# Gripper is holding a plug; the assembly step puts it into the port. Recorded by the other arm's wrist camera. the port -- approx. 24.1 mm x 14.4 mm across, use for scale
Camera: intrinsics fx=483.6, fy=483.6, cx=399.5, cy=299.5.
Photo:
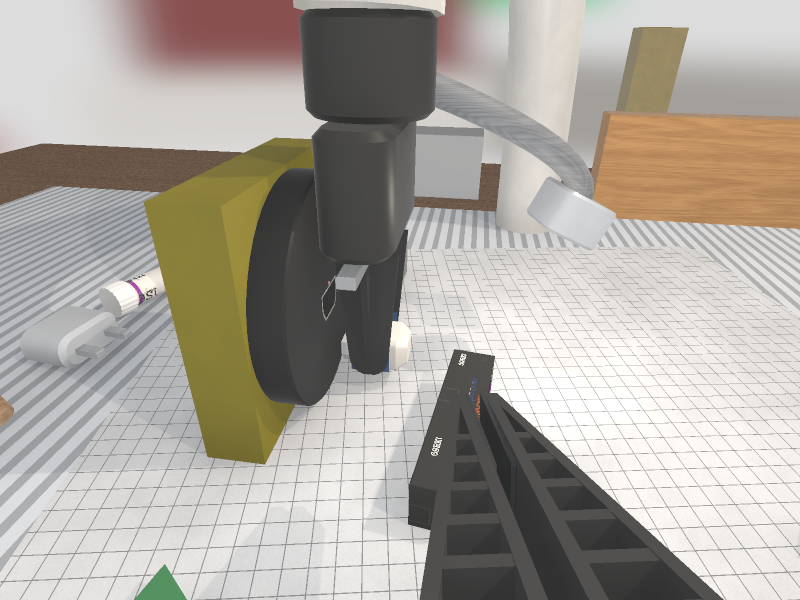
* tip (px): [346, 340]
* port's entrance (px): [329, 299]
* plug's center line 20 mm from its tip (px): [379, 343]
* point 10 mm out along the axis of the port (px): [347, 300]
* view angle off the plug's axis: 77.0 degrees
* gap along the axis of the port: 5 mm
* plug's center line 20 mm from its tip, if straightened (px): [379, 343]
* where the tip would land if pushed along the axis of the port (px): [338, 340]

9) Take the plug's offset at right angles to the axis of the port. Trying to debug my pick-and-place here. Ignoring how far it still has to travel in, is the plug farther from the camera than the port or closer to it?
Farther

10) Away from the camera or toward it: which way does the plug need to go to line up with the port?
toward

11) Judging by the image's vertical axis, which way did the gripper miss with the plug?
Down

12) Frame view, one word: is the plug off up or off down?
down

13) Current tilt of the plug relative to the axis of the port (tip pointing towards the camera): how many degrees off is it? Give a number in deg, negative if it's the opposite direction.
0.0

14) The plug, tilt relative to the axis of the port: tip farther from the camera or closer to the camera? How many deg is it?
0.0 degrees
